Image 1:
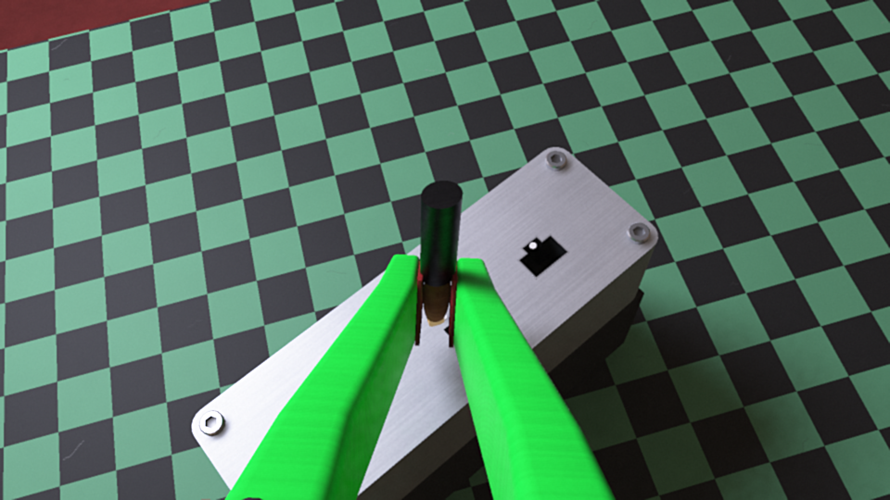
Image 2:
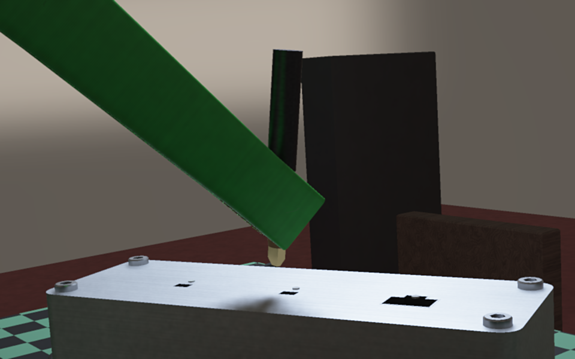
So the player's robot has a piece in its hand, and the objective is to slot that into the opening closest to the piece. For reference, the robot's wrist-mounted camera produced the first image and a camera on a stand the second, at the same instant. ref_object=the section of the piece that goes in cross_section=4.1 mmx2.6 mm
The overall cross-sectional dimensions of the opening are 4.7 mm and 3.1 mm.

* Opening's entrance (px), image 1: [453, 328]
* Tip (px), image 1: [435, 323]
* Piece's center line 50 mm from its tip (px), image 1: [440, 214]
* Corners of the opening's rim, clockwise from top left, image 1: [443, 329], [456, 319], [463, 327], [450, 337]
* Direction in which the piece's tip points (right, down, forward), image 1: [-0.03, 0.54, 0.84]
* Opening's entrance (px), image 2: [288, 293]
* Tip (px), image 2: [275, 265]
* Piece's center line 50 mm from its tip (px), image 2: [286, 77]
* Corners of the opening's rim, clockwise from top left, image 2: [278, 294], [283, 291], [299, 292], [293, 295]
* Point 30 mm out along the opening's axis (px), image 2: [281, 180]
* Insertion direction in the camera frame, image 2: [0.06, 0.99, 0.12]
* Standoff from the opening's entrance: 0.0068 m
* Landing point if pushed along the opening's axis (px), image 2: [277, 290]
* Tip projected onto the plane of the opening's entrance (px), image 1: [437, 333]

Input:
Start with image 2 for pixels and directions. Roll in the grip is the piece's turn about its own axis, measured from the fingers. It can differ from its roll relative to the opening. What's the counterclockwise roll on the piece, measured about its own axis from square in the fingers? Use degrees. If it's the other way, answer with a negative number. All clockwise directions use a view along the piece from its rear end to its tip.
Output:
+20

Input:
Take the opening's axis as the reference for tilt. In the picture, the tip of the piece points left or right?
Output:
left

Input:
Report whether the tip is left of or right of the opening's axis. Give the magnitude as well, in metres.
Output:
Left, 0.0029 m

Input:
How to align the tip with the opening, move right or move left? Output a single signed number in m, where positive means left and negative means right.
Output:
-0.0029

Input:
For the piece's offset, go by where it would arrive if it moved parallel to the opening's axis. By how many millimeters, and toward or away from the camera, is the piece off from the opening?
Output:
3.7 mm away from the camera.

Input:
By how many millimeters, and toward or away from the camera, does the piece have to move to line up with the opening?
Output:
3.7 mm toward the camera.

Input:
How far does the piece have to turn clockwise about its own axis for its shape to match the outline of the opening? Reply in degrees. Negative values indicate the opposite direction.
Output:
-22

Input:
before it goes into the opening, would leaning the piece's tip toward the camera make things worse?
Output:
no

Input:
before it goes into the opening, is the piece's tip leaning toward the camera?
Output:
no

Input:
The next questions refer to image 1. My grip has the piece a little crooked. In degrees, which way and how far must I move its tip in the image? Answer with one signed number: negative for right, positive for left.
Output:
-6°

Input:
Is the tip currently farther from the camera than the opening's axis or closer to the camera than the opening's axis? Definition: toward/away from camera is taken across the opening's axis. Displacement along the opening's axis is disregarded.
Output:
Closer

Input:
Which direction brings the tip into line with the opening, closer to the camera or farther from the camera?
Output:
Farther
